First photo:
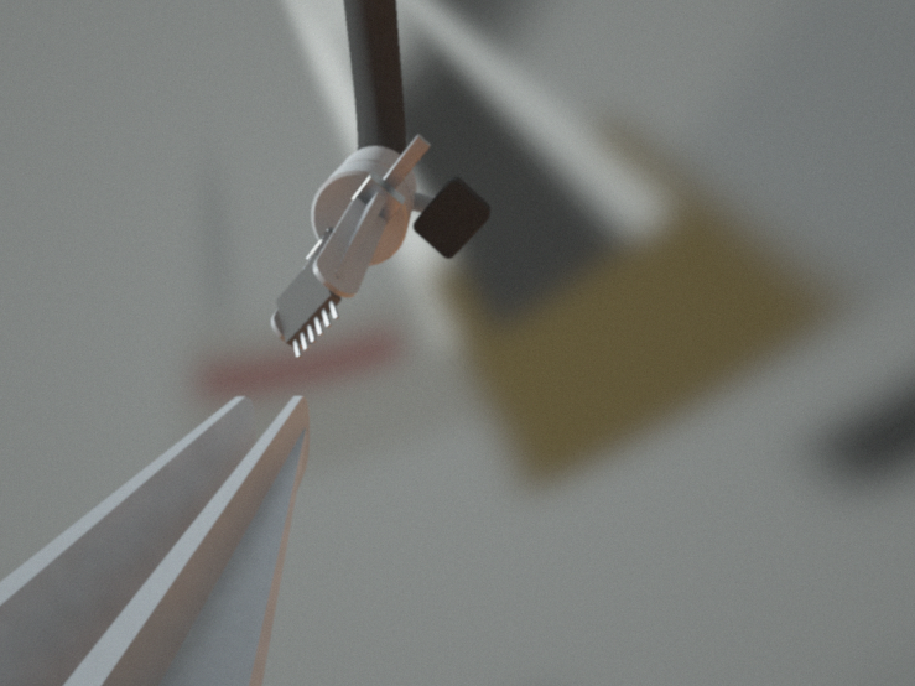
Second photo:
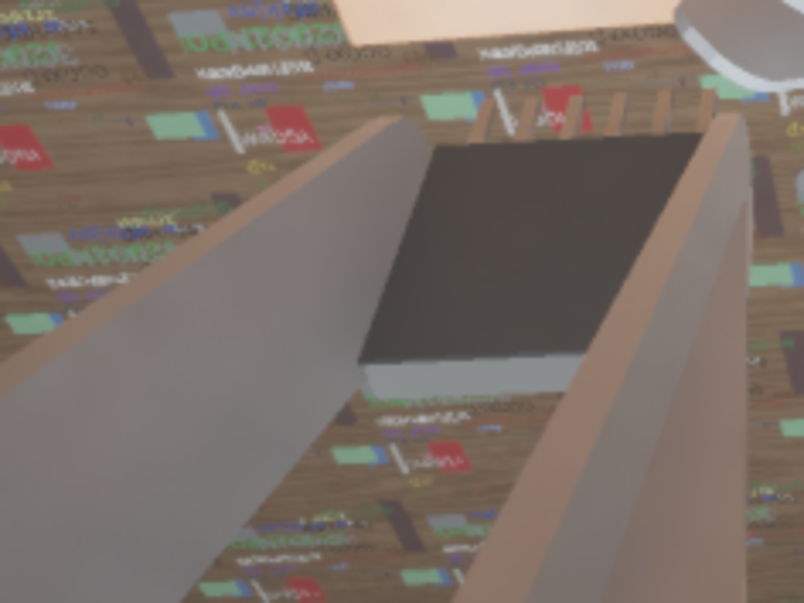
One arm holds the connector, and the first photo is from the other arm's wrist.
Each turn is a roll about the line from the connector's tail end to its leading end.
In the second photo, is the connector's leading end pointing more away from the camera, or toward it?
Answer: Away
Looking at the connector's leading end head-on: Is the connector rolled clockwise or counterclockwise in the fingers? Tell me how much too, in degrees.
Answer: Clockwise, 3°
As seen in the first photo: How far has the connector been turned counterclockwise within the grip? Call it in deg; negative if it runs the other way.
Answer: -3
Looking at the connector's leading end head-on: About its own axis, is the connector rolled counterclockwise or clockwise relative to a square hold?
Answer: Clockwise
